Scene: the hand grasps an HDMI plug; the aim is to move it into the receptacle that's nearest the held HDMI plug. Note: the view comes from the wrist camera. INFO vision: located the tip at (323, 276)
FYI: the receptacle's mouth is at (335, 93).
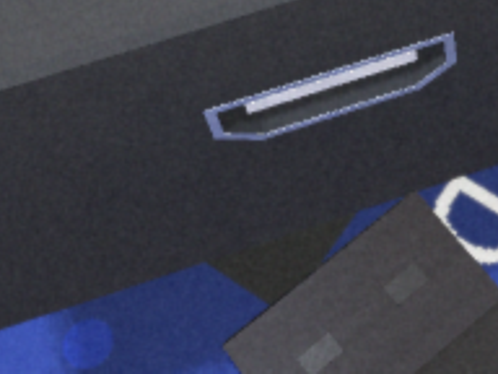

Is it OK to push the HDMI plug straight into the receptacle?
Not yet. Swing the HDMI plug's rear end 22° left, pivoting on its tip. Move the HDMI plug 4 mm right and 1 mm away from the camera. Then push it straight in.
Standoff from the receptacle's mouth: 12 mm
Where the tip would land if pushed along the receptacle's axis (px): (275, 103)
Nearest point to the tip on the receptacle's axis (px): (386, 263)
